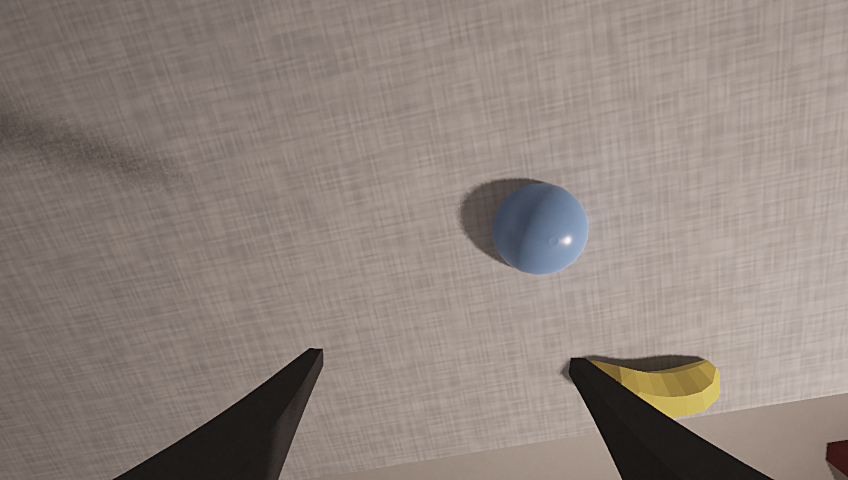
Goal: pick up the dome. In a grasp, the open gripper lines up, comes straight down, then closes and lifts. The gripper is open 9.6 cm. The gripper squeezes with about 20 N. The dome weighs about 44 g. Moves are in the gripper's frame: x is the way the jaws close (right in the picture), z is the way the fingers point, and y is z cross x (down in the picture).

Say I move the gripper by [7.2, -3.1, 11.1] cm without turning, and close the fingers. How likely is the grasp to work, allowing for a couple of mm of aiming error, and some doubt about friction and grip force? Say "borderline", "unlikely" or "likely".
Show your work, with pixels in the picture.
Open fingertips: [477, 222] and [622, 227]
Their height above the table: 2.0 cm
Way in: clear.
The fingers overlap it by 1.3 cm from their tips.
They meet a corner or a slope.
That's too steep for friction to hold.
Answer: unlikely

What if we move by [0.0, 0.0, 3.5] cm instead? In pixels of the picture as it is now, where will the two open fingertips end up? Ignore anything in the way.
[344, 314] and [543, 321]

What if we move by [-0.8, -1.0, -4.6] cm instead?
[242, 419] and [609, 432]

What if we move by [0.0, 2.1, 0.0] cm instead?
[325, 402] and [562, 410]

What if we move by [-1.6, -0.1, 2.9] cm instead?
[306, 317] and [512, 325]

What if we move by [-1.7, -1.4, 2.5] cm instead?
[300, 294] and [515, 302]

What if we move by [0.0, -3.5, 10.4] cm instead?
[366, 214] and [516, 220]

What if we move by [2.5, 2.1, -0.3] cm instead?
[386, 408] and [627, 417]

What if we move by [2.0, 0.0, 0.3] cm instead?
[375, 353] and [617, 361]
